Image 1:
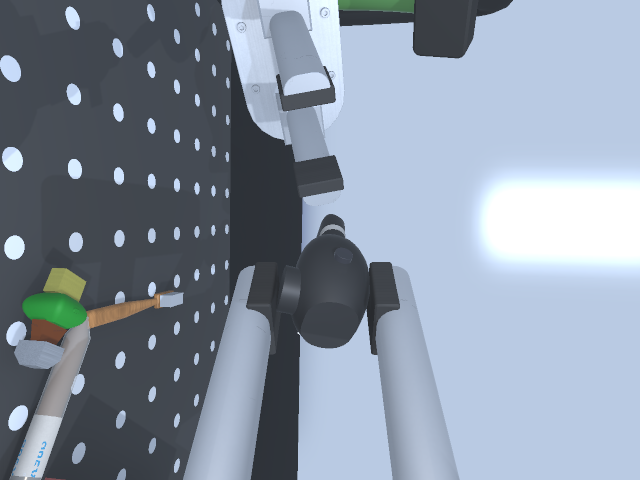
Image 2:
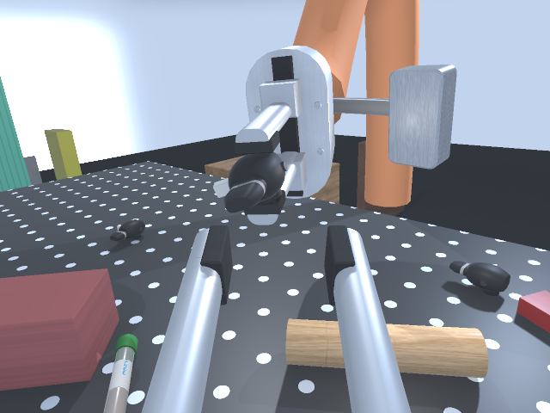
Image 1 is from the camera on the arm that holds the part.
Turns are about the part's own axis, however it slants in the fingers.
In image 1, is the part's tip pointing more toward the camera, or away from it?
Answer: Away
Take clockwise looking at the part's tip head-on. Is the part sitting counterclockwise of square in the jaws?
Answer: Yes
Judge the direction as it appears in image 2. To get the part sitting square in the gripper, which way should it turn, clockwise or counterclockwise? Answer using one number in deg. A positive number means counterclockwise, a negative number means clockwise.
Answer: -16
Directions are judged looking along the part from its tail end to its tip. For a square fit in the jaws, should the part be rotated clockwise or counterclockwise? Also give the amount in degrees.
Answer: Counterclockwise, 16°
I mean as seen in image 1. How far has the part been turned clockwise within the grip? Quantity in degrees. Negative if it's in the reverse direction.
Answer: 16
